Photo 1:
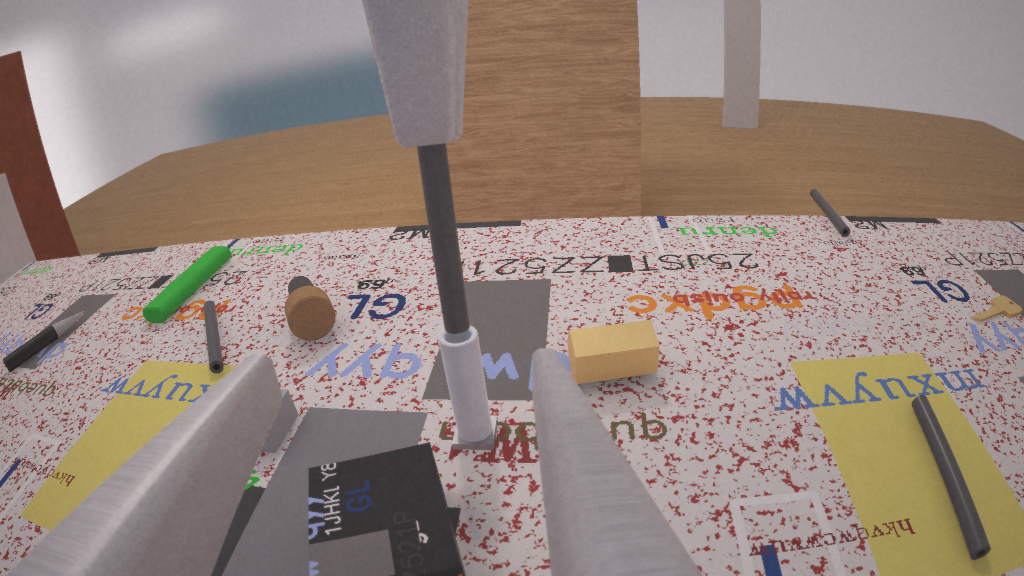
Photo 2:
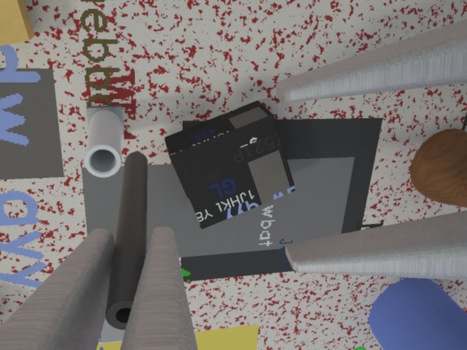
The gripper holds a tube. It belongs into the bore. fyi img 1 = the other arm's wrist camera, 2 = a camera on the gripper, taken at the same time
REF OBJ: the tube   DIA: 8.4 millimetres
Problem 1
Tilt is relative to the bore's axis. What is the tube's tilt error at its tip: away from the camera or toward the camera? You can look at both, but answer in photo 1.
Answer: The tip is off by 4° toward the camera.
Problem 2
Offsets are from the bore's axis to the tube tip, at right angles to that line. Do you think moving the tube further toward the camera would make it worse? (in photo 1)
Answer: Yes
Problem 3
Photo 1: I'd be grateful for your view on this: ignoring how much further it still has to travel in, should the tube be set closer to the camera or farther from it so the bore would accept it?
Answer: farther
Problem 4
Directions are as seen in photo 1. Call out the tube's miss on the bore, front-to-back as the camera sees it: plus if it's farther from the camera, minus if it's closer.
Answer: -13.1 mm
